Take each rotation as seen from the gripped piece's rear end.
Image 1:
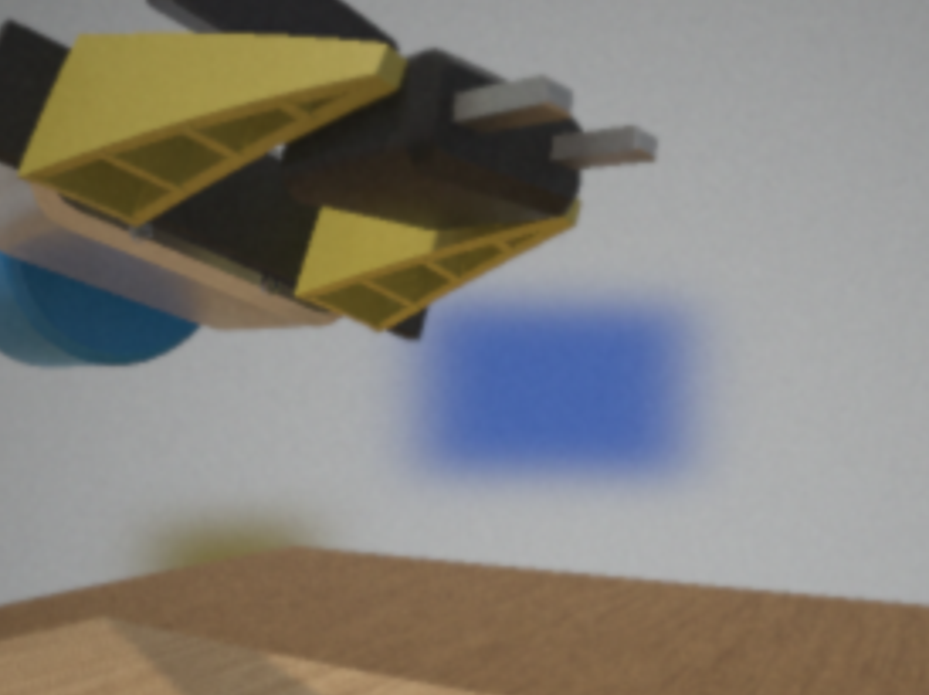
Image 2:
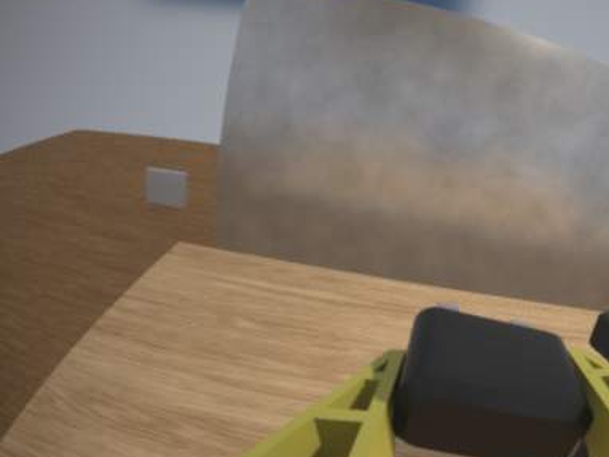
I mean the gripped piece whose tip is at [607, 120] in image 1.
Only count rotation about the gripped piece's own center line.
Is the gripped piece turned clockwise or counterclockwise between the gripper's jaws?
Clockwise

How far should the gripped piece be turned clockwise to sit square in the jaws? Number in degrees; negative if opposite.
-15
